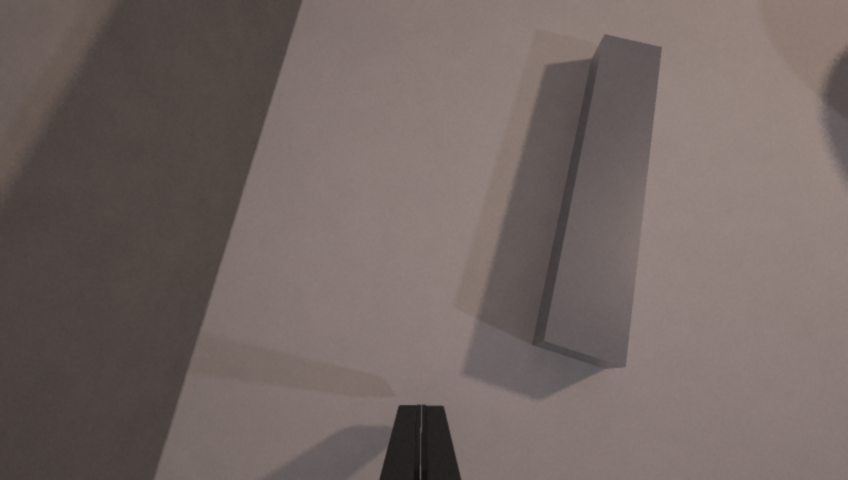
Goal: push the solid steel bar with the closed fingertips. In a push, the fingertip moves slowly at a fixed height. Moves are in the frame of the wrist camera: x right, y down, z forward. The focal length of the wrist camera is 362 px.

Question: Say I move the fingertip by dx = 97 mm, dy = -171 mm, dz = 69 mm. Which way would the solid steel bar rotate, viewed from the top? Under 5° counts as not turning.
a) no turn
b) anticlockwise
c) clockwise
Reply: a

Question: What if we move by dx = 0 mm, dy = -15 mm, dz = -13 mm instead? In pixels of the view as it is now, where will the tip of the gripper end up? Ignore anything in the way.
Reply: (420, 384)
